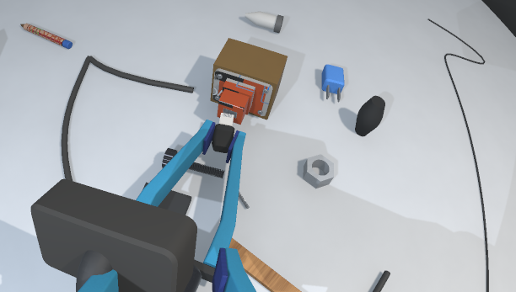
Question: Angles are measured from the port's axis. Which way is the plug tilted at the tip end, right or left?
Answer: Left
